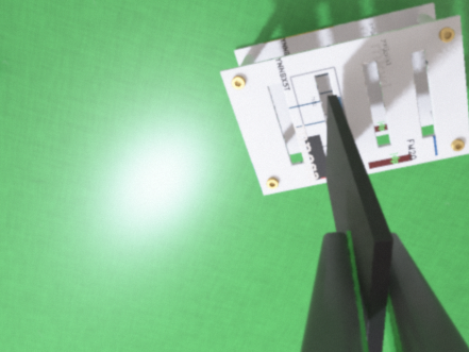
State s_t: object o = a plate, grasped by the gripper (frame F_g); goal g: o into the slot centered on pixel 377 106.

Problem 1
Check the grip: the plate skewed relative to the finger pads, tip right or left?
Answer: Left
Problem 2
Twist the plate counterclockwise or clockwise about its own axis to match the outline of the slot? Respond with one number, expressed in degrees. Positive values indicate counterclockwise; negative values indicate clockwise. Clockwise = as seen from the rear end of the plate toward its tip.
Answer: 14
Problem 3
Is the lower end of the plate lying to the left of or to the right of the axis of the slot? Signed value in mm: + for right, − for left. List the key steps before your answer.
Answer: Tip at (331, 138), slot at (377, 106)
Gap along the axis ≈ 9.2 mm
Pushed straight in, it lands at (329, 126)
Its miss has a component of 51.4 px left
Scale that way ≈ 2.55 px/mm
Offset = 51.4 / 2.55 = 20.2 mm
Final answer: -20.2
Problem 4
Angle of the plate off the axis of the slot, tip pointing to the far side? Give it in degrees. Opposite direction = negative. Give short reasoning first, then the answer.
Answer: If it were straight, the plate would be seen about 30° from end-on
It's seen about 29° from end-on
Its rear end leans 30 - 29 = 1° to the near side, so its tip points to the far side
Final answer: 1
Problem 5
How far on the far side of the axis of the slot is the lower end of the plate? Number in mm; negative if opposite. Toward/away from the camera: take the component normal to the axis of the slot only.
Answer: 3.2
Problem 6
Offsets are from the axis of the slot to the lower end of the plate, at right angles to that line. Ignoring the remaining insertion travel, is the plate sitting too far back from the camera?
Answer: Yes.
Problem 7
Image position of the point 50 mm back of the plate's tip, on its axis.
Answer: (357, 235)
